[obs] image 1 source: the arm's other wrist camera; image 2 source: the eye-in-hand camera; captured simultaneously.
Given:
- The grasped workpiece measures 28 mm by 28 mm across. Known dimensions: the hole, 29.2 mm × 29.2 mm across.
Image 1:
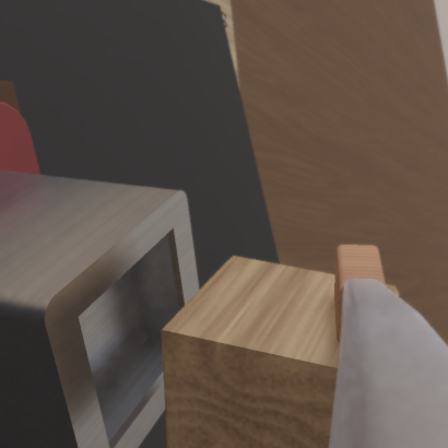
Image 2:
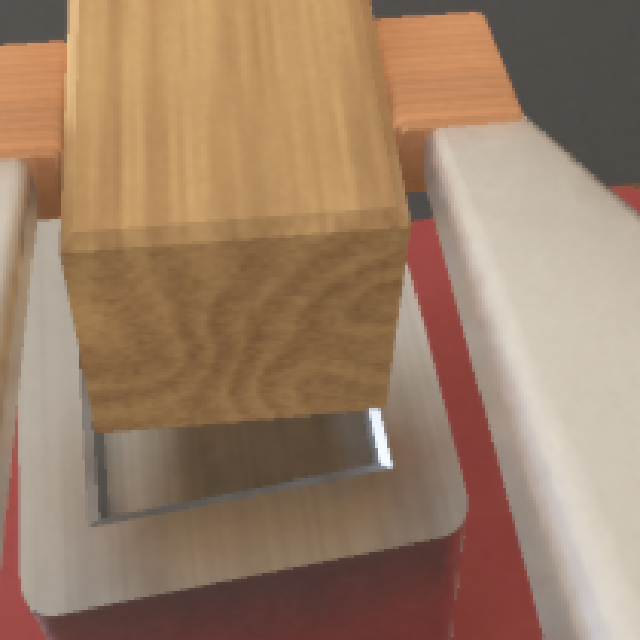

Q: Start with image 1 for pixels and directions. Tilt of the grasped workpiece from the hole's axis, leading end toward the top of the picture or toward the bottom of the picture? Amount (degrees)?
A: 2° up
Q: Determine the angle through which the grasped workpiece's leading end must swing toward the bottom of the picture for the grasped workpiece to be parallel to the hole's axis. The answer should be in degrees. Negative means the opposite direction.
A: 2
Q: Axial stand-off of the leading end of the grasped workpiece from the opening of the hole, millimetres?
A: 11 mm
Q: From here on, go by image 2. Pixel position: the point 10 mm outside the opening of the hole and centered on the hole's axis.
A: [213, 299]
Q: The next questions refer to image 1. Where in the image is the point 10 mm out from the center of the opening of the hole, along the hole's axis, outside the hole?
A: [189, 341]
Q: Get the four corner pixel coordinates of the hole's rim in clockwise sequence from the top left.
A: [83, 317], [171, 234], [188, 344], [112, 443]
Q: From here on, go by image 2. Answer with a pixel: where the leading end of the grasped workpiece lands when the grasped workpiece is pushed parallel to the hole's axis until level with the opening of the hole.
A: [239, 331]
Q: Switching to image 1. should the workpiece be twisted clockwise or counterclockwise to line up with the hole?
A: counterclockwise
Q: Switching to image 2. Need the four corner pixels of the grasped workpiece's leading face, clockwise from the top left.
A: [110, 179], [337, 162], [372, 402], [108, 424]
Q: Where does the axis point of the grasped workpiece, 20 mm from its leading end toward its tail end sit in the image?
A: [228, 182]
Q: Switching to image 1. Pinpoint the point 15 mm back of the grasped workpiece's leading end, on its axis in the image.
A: [269, 364]
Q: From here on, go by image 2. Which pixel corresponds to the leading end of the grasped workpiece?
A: [232, 283]
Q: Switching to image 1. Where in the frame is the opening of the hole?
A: [143, 333]
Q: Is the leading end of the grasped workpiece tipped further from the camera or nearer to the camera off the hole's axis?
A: Nearer
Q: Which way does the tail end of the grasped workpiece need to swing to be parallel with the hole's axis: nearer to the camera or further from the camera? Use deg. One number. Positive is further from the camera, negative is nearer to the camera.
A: -2
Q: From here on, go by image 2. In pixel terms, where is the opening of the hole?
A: [220, 342]
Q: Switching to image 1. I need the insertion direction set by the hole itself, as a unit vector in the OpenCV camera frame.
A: [-0.97, -0.10, 0.22]
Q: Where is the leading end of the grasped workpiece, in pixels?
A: [198, 348]
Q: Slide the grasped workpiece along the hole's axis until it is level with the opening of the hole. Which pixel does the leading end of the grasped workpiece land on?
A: [147, 339]
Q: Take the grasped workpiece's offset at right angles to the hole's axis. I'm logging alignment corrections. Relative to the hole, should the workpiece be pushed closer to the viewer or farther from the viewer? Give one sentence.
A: It should be pushed closer to the viewer.
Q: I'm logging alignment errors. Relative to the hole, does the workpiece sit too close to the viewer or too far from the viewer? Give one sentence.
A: It sits too far from the viewer.
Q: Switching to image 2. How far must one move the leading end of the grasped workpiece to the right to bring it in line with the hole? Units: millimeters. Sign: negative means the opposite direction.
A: -2
